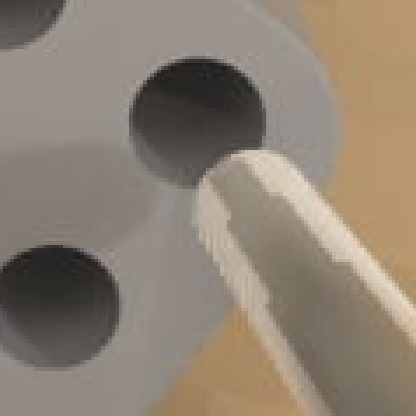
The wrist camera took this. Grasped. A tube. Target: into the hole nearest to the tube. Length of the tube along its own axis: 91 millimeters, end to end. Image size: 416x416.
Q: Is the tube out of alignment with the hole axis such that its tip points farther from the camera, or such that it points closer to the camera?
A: farther
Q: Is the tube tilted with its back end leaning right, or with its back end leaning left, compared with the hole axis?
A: right
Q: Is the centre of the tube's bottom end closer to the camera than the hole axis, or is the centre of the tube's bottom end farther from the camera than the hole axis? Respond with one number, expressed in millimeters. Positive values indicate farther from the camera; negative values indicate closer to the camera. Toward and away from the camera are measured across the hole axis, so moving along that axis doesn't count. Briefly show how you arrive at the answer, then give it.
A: Tip at [250, 206], hole at [197, 124]
Gap along the axis ≈ 9.8 mm
Pushed straight in, it lands at [240, 167]
Its miss has a component of 52.4 px farther from the camera
Scale that way ≈ 11.23 px/mm
Offset = 52.4 / 11.23 = 4.7 mm
=> 4.7
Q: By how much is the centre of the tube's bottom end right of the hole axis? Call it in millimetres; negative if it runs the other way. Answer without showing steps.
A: 2.7
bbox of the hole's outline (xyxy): [128, 57, 266, 189]
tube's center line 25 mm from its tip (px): [307, 286]
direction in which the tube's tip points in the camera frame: [-0.19, -0.25, 0.95]
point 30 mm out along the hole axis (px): [224, 248]
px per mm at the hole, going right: 11.9
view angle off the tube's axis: 16 degrees
